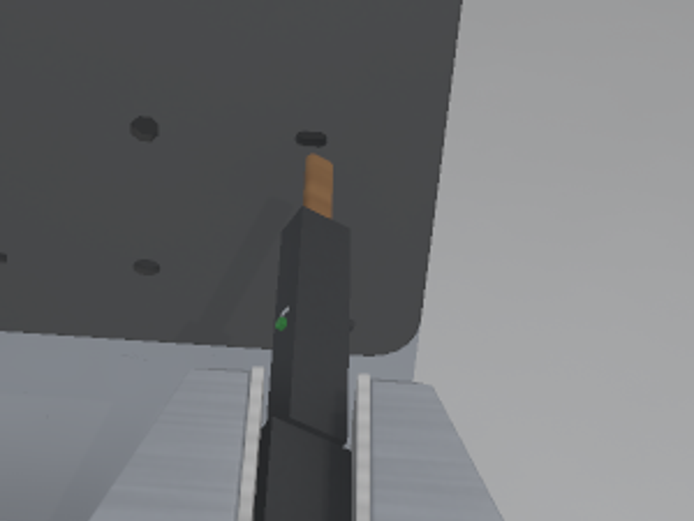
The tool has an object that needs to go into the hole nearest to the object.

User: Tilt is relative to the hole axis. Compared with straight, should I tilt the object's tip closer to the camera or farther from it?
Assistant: Farther from the camera.
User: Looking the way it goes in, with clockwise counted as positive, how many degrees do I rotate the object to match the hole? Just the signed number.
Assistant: -29
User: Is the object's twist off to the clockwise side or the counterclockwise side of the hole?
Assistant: clockwise
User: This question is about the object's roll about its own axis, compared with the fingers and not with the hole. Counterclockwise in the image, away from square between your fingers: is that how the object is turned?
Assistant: No
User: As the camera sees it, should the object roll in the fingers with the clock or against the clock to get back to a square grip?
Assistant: against the clock
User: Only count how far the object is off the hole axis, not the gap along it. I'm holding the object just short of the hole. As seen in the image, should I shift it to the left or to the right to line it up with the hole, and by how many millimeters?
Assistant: To the left, 1.1 mm
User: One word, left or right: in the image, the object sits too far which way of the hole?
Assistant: right
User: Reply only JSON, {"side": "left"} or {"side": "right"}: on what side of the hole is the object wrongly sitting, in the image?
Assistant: {"side": "right"}
